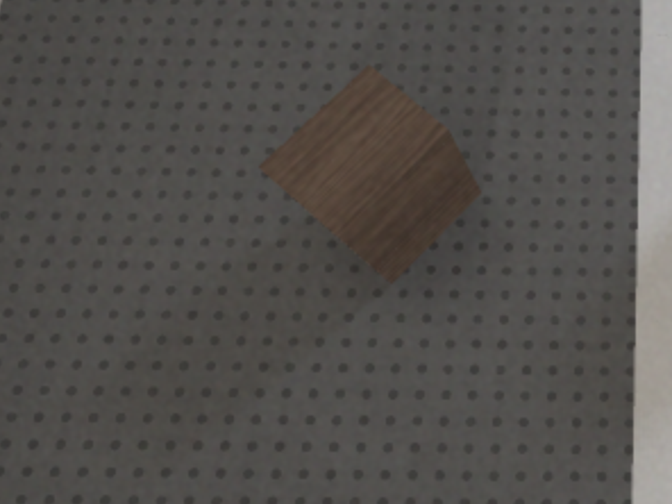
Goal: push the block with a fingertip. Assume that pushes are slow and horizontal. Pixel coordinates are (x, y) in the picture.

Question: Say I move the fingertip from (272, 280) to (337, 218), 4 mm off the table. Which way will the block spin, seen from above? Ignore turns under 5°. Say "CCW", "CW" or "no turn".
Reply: CW
